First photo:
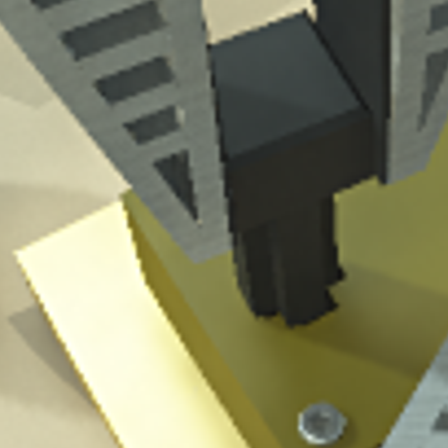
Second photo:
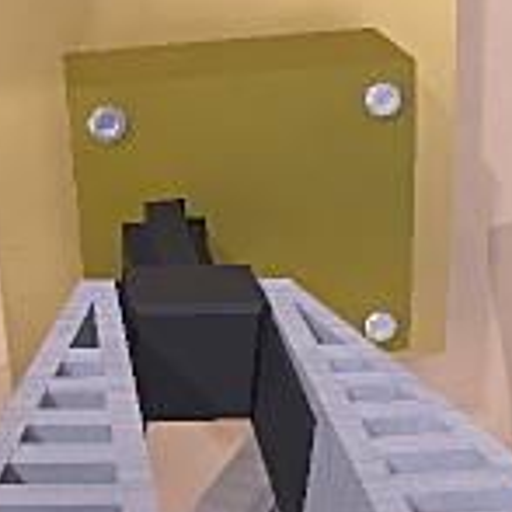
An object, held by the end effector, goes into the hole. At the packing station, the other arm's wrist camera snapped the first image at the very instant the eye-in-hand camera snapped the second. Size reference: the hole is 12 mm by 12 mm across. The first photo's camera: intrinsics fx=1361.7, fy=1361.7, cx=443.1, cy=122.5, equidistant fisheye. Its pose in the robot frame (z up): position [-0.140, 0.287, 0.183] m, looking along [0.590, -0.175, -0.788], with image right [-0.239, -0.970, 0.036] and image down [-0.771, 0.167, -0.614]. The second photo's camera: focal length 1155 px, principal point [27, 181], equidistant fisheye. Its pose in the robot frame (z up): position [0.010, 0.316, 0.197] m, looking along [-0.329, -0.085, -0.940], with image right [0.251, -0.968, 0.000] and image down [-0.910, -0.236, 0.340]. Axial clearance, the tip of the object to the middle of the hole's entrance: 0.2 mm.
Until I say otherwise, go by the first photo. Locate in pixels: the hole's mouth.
[297, 282]
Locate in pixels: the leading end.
[288, 286]
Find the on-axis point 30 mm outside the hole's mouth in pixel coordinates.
[282, 140]
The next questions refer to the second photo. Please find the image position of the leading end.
[160, 237]
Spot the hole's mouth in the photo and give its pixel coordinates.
[167, 236]
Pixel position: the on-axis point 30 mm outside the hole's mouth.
[193, 326]
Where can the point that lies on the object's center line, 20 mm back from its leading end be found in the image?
[175, 294]
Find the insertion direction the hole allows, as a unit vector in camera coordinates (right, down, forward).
[0.00, -0.34, 0.94]
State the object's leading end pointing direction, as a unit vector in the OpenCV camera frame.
[0.00, -0.34, 0.94]
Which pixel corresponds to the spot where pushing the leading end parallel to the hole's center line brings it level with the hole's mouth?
[159, 237]
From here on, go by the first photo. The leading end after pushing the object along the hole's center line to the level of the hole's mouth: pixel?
[288, 287]
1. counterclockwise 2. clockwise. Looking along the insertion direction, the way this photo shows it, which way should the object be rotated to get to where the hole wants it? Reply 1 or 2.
1
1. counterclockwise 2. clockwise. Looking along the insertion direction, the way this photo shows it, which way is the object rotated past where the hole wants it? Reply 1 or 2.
2
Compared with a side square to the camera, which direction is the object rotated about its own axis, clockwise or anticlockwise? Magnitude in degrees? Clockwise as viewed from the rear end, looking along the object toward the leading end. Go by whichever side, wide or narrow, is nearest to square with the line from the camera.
19° anticlockwise
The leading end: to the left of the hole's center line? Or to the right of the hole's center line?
Left
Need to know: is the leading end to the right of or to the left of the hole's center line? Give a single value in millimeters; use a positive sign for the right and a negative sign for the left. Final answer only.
-1
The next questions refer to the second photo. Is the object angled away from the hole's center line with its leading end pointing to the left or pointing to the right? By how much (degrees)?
0°
